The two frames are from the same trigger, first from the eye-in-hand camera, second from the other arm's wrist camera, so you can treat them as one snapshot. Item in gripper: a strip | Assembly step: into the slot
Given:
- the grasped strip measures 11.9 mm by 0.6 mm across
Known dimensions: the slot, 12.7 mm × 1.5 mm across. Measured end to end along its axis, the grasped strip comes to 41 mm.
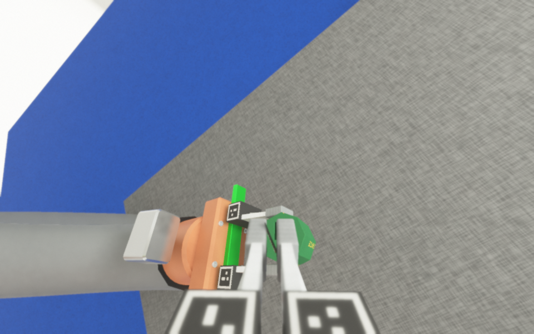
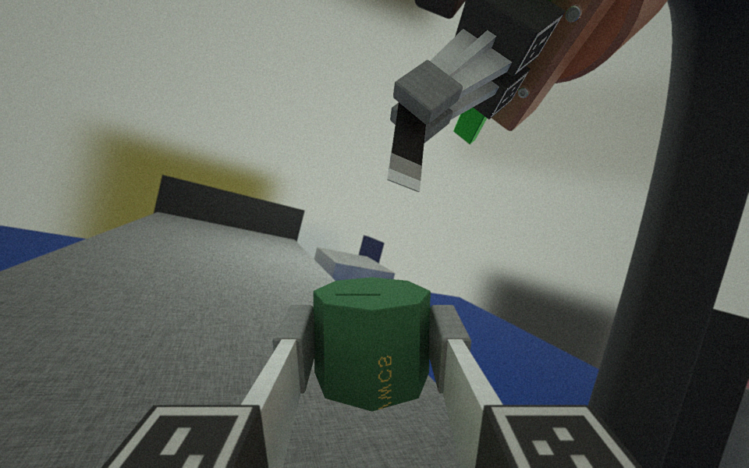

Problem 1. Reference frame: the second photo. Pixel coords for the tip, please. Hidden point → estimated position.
[403, 185]

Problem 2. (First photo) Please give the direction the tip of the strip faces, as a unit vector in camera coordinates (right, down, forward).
[0.03, 0.37, 0.93]

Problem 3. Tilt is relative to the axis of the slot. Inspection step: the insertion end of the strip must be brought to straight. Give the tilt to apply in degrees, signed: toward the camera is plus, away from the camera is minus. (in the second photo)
-27°

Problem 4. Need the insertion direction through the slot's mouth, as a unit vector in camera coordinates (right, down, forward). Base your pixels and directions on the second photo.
[0.00, 1.00, 0.08]

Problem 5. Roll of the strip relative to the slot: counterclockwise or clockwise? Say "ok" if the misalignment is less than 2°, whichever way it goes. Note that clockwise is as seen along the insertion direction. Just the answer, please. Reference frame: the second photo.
counterclockwise

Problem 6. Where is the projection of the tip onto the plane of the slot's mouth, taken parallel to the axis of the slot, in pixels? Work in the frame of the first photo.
[292, 251]

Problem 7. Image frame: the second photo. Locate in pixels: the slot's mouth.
[357, 294]

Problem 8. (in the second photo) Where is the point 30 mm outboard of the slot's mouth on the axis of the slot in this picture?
[357, 189]

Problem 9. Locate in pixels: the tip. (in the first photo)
[271, 242]

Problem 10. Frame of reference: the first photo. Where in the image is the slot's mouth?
[275, 230]

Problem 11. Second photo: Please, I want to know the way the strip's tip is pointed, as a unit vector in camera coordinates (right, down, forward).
[-0.14, 0.92, -0.36]

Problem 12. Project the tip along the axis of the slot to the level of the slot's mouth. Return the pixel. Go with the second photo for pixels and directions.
[402, 283]

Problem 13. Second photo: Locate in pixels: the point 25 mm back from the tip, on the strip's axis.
[411, 124]

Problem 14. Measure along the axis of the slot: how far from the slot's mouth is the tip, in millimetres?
32 mm

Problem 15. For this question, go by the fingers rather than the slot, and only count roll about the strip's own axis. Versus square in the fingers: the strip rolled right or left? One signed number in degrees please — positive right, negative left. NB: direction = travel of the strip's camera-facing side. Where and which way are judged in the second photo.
24

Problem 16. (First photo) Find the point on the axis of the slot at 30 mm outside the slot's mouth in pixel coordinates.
[254, 219]

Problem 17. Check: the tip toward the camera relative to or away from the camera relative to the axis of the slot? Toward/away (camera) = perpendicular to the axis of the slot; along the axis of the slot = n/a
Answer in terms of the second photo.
away

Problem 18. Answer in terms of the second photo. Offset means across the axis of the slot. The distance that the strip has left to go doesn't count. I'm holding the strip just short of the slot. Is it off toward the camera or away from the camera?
It's off away from the camera.
